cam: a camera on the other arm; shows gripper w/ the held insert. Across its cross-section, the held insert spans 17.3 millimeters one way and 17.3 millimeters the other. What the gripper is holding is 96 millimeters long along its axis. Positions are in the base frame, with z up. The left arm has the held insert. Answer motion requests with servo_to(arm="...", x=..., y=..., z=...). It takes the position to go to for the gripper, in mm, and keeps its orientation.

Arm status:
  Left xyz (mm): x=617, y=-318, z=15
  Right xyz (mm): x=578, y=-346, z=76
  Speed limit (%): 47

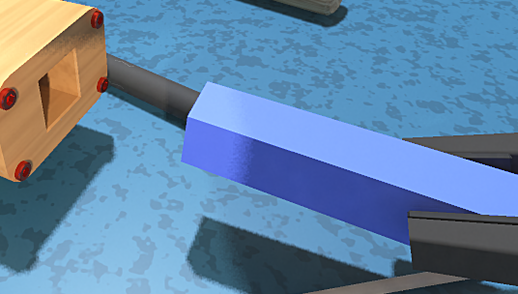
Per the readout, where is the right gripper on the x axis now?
578 mm
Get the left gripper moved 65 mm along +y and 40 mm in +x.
servo_to(arm="left", x=657, y=-253, z=15)
